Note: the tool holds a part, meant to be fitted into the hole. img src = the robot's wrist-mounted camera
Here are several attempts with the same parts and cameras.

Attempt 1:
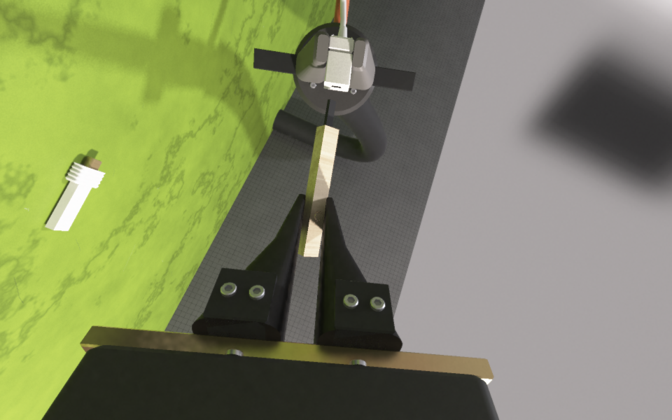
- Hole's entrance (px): (336, 86)
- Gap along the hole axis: 7.2 mm

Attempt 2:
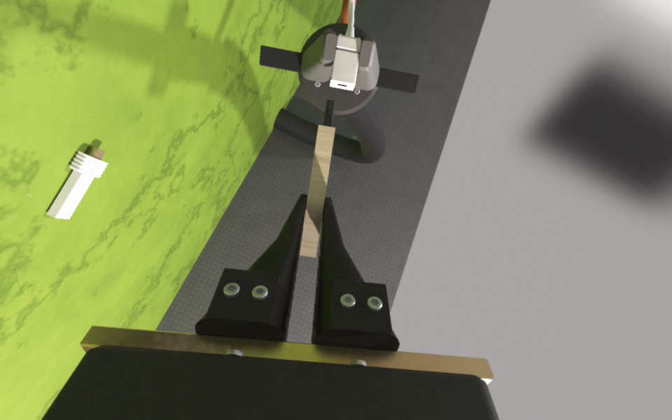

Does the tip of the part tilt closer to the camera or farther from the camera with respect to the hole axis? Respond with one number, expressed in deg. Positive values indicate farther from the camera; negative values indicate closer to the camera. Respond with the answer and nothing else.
0.0
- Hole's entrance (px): (342, 85)
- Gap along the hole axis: 9.7 mm

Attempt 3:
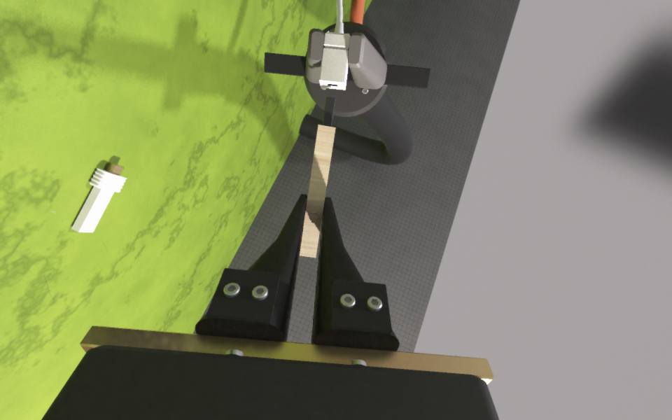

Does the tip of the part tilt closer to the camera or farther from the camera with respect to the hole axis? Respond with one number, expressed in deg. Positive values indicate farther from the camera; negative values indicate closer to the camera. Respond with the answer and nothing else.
-6.2
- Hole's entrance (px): (332, 85)
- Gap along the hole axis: 6.2 mm

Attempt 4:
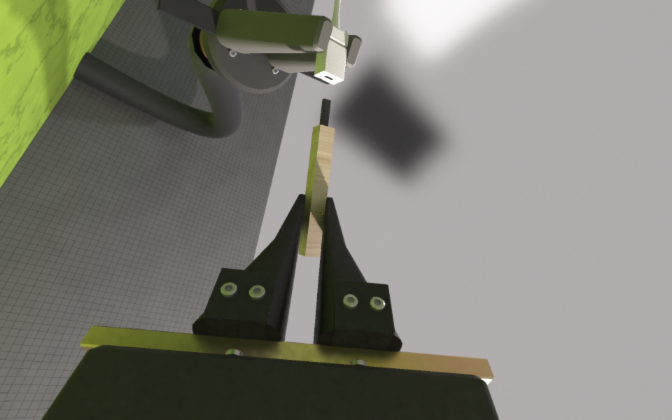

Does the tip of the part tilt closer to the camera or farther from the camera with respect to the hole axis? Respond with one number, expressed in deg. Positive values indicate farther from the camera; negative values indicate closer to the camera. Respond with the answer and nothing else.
0.0
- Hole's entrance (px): (328, 77)
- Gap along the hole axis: 10.0 mm

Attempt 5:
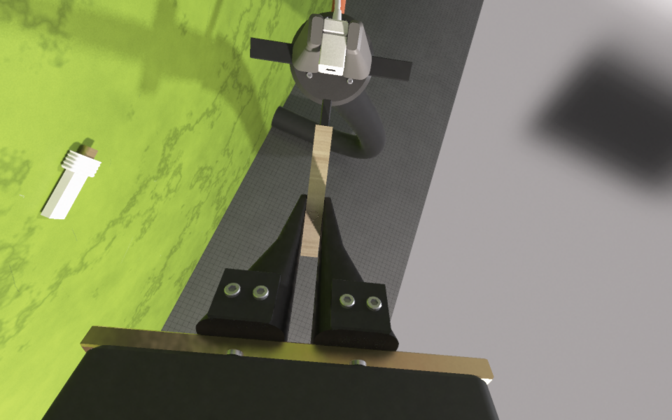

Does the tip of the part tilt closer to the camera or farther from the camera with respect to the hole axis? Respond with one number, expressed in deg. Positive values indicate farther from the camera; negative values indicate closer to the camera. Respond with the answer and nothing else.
0.0
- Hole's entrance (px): (330, 70)
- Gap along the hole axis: 15.1 mm

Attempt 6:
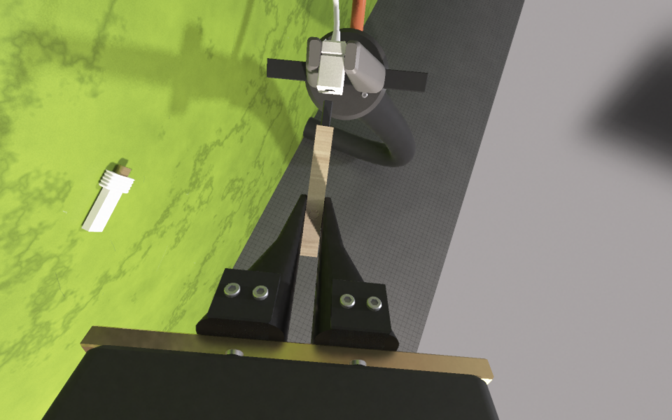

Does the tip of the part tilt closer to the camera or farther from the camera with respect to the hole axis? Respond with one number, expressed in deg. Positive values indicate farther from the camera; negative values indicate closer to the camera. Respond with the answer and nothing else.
1.4
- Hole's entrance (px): (329, 90)
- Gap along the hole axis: 5.4 mm

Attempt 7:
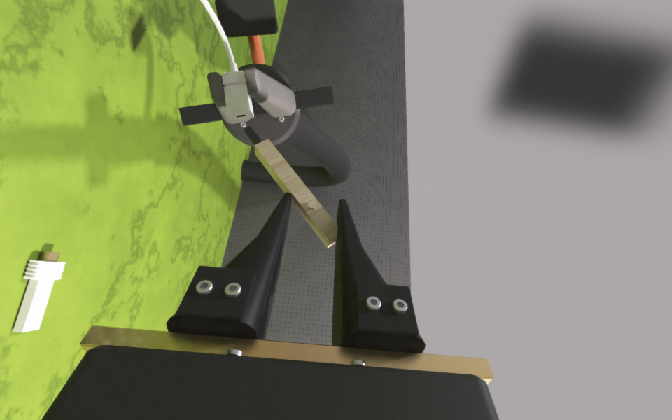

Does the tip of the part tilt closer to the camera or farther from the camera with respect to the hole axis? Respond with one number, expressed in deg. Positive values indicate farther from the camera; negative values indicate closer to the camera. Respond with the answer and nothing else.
16.7
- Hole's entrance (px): (241, 115)
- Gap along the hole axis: 6.8 mm

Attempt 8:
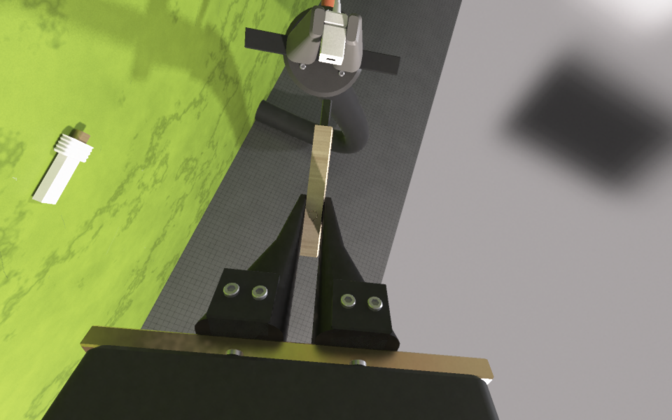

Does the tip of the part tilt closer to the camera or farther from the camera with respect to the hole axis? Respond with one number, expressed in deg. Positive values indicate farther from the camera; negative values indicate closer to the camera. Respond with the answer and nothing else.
0.0
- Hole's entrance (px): (330, 59)
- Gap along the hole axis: 25.6 mm
